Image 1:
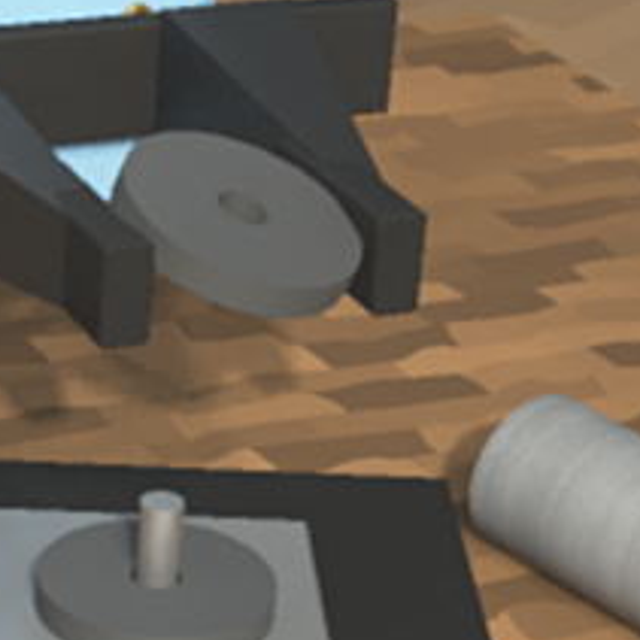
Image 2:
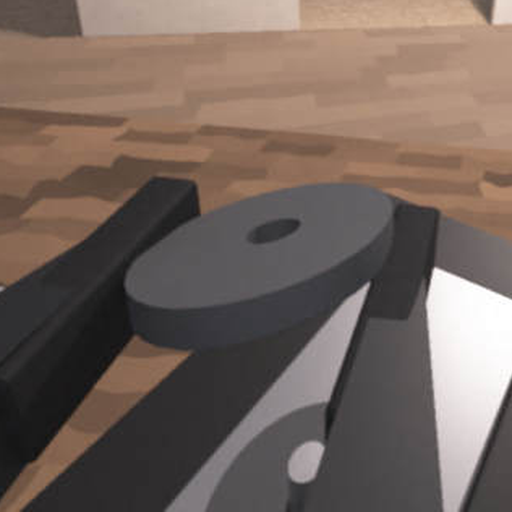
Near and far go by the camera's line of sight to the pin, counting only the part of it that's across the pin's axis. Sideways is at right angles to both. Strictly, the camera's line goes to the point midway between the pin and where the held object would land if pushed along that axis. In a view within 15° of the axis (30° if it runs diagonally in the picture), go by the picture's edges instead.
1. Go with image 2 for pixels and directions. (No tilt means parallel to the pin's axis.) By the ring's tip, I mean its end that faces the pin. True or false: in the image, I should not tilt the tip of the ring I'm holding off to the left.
False

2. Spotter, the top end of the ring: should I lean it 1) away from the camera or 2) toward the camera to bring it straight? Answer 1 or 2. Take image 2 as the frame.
2

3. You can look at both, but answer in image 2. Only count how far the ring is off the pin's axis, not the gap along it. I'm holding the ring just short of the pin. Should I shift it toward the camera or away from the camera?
I should shift it toward the camera.

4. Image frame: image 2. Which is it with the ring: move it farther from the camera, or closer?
Move it closer to the camera, 5 mm.

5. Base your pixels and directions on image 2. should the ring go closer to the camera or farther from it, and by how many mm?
closer to the camera, 5 mm

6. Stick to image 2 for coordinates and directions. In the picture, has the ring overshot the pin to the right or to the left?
It has overshot to the left.

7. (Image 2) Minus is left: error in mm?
-3 mm

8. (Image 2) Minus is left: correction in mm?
3 mm
